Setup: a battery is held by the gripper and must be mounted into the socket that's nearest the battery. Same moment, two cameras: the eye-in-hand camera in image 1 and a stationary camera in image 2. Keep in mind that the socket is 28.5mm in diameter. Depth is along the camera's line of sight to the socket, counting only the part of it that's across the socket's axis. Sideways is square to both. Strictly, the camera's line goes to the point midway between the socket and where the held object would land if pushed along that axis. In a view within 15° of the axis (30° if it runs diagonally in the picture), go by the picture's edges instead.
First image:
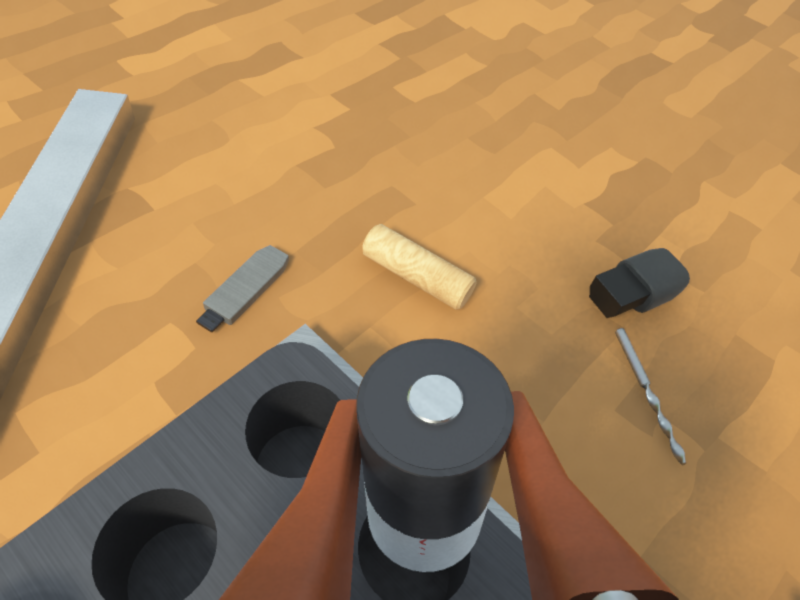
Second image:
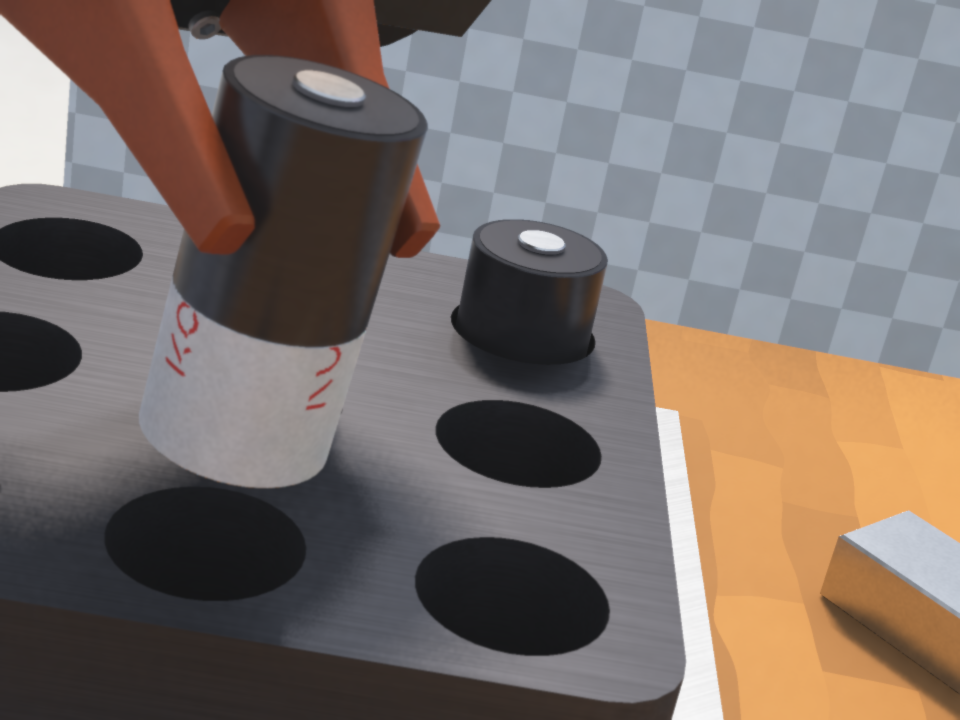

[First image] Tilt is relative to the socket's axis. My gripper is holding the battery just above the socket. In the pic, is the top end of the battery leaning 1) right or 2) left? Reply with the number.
2

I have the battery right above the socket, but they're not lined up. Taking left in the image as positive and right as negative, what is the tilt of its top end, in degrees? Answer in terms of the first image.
7°

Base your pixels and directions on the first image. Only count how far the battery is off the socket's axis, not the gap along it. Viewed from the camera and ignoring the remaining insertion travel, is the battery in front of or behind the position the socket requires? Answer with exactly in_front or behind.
behind

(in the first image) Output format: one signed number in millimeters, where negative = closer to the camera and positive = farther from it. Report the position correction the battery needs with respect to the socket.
-2.9

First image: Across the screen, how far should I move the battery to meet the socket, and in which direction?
1.5 mm to the right
